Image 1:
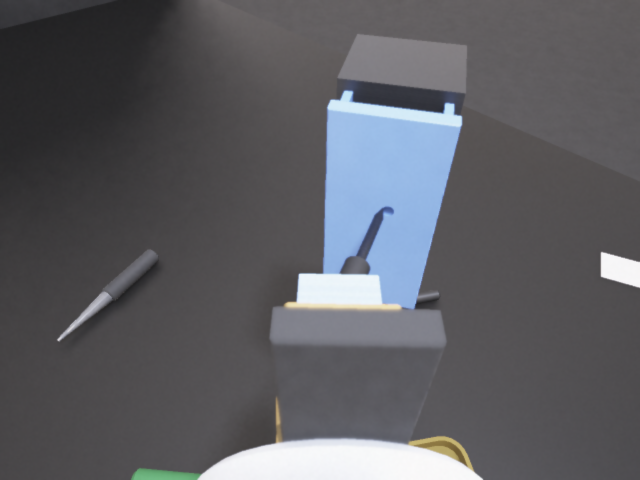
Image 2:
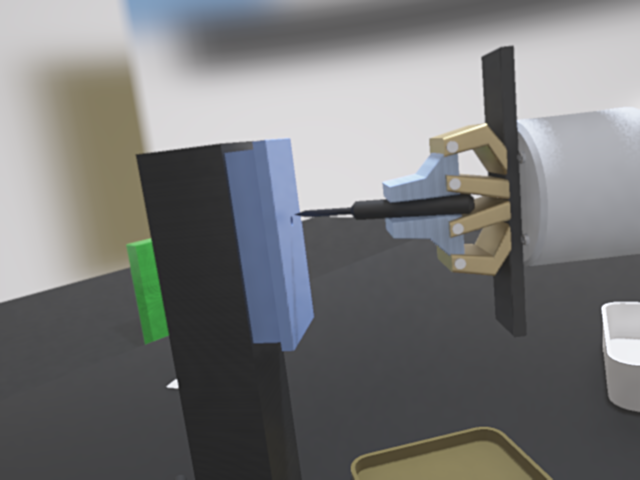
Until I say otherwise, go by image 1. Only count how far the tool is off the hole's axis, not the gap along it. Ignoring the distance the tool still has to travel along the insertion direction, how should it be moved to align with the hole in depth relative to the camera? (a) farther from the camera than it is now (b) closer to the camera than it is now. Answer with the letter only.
a
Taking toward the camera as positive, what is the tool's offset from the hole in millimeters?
3 mm
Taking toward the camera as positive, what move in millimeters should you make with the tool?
-3 mm
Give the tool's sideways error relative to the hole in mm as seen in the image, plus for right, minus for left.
-2 mm
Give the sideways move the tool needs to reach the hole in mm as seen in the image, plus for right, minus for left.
+2 mm
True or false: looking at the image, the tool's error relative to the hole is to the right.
False
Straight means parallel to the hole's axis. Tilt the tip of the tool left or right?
Left
